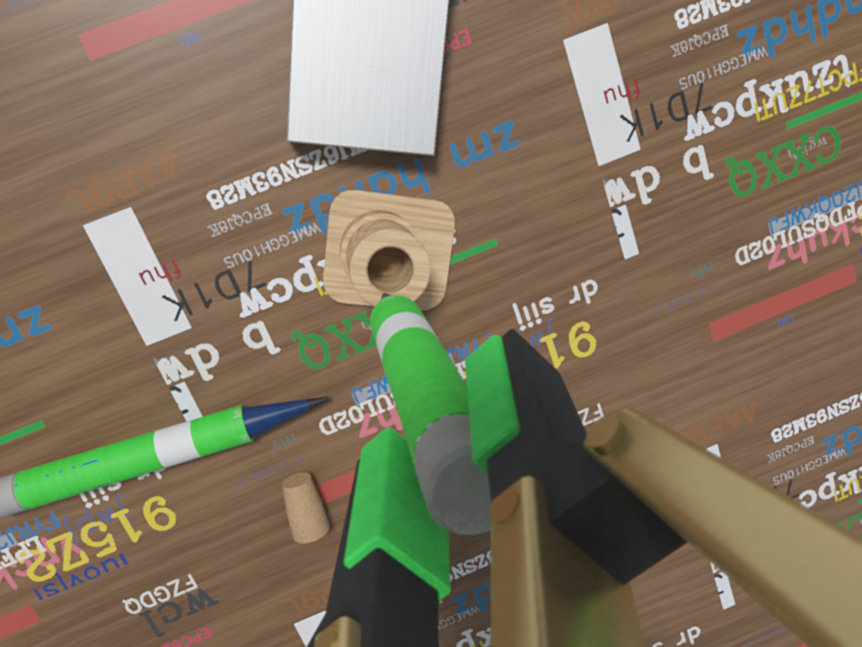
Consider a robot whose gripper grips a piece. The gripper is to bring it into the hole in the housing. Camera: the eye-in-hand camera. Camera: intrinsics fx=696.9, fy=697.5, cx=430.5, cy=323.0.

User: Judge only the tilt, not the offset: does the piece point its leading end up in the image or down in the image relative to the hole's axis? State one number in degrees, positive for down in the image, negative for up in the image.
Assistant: +0.2
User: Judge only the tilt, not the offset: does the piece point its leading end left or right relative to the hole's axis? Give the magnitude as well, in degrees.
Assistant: Left, 0.2°
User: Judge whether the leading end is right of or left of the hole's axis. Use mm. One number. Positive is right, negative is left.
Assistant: -3
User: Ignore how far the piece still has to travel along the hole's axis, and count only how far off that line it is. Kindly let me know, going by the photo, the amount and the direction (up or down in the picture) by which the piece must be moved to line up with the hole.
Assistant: Up, 9 mm
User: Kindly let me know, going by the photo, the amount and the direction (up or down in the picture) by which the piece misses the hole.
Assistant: Down, 9 mm
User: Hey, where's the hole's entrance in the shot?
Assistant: x=390, y=270
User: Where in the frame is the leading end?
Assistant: x=384, y=294
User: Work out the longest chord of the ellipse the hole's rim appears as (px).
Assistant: 47 px
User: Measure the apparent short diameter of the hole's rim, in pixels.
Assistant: 46 px
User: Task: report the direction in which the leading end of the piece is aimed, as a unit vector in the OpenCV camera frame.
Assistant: [-0.16, -0.26, 0.95]
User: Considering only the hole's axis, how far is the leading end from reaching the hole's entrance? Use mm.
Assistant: Hard to tell from nearly end-on: probably 0 to 5 mm. A look from the side would help.
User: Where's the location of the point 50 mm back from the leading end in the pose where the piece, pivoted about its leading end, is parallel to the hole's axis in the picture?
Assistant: x=401, y=334
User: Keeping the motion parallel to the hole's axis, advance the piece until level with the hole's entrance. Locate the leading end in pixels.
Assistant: x=384, y=294
